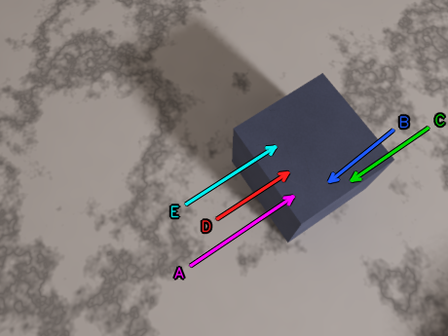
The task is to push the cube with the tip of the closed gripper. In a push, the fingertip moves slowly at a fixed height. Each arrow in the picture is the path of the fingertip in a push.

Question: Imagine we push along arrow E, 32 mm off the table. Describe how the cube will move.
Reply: It slides, and turns clockwise by about 25° (seen from above).
